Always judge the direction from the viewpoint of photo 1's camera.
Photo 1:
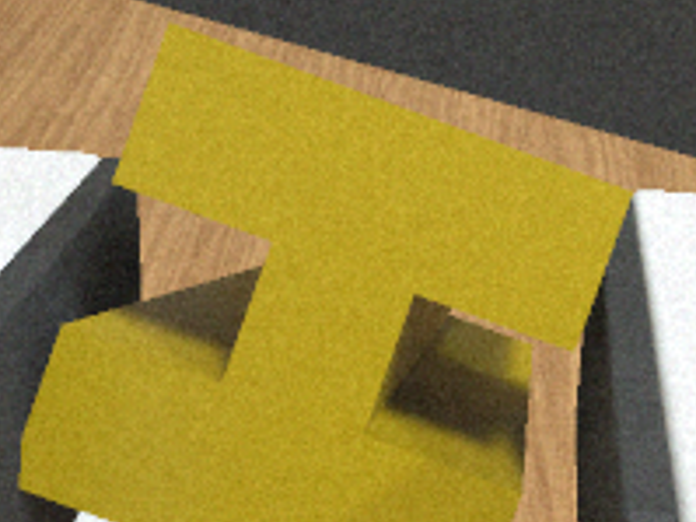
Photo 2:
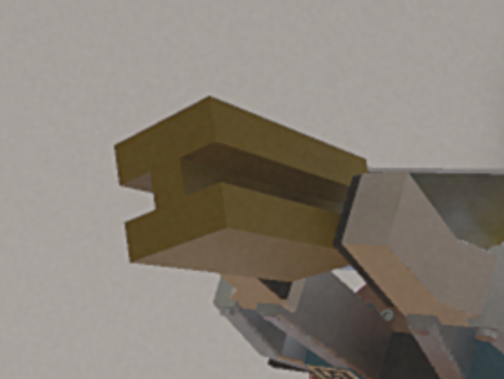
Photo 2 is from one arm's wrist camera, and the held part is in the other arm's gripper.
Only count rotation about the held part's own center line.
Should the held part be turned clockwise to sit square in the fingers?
No
